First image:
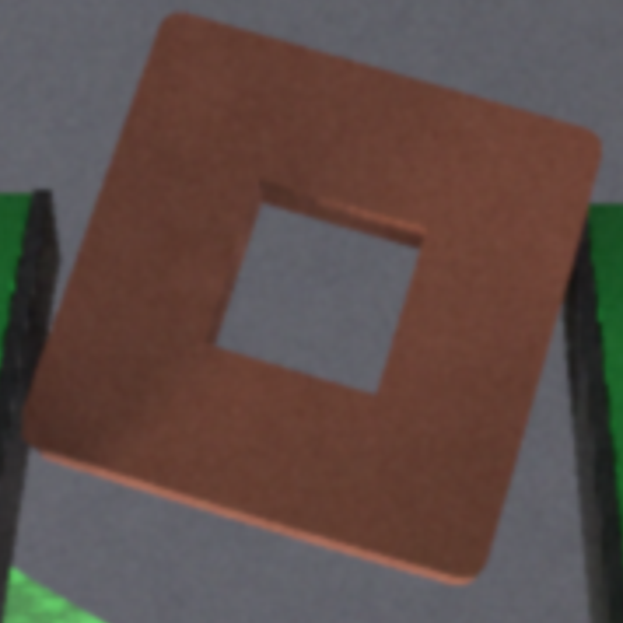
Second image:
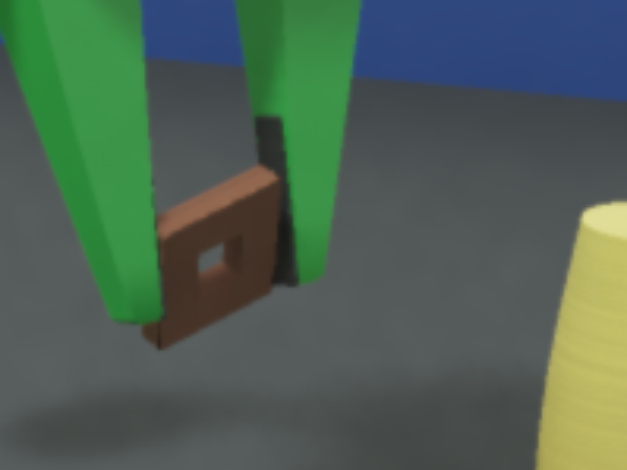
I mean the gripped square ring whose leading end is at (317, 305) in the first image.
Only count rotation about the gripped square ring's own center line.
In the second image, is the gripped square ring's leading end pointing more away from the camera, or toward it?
toward
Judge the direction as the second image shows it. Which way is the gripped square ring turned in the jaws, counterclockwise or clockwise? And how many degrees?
counterclockwise, 16°
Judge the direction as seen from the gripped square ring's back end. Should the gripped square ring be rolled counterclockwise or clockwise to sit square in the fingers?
counterclockwise
